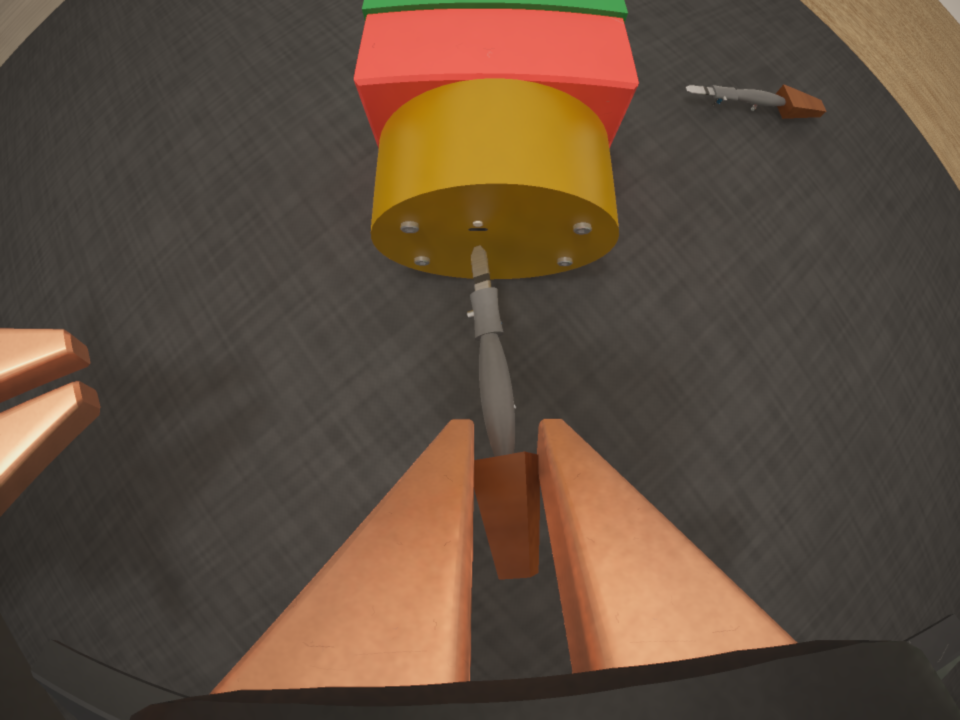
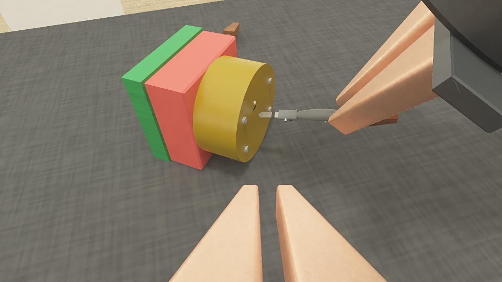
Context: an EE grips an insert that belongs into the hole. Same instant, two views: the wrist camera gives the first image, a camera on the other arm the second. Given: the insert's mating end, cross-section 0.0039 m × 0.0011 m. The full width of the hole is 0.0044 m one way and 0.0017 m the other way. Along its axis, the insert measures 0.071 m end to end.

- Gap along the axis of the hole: 2.5 mm
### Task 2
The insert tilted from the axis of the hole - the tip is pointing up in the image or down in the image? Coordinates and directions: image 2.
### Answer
Down
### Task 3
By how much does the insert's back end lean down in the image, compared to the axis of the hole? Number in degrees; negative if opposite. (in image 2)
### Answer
-13.3
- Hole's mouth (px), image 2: [254, 107]
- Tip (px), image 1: [477, 246]
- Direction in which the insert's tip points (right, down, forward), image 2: [-0.93, -0.03, 0.38]
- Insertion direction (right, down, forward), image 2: [-0.92, -0.26, 0.30]
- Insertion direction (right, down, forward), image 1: [0.00, -0.99, 0.14]
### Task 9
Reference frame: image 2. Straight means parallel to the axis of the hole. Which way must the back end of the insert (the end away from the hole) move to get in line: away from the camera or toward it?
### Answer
Away from the camera
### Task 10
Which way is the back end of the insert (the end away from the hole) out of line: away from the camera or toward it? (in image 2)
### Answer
Toward it
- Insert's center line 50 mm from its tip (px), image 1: [505, 468]
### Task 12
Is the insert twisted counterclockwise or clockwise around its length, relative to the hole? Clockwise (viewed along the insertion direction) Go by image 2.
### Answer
Counterclockwise
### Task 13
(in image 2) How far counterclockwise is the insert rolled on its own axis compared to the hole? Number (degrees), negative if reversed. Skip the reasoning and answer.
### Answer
24.3
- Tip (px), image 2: [258, 114]
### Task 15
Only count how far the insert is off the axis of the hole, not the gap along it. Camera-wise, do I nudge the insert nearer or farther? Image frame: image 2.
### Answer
nearer
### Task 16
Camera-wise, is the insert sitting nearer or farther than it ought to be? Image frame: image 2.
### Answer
farther
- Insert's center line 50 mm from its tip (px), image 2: [350, 115]
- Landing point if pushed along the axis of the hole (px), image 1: [477, 236]
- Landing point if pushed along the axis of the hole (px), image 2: [254, 113]
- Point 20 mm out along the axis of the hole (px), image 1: [477, 316]
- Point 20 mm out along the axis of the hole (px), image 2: [288, 116]
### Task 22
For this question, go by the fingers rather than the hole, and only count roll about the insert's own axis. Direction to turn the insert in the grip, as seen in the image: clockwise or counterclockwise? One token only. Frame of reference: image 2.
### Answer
clockwise
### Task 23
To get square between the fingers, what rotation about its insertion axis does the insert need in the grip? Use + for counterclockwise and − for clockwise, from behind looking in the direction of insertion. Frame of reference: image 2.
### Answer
-25.0°
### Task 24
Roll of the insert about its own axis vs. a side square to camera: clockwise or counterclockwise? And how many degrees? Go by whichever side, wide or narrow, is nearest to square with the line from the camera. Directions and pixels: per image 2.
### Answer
Unclear from this view: somewhere between 37.0° clockwise and 32.0° counterclockwise. I'd look again from closer, or from another side.
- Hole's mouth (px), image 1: [478, 229]
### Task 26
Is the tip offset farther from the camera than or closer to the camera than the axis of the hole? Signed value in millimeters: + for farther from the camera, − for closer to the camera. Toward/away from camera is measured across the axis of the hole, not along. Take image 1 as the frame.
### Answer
4.3
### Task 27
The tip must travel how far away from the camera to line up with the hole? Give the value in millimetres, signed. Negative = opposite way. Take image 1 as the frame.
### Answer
-4.3
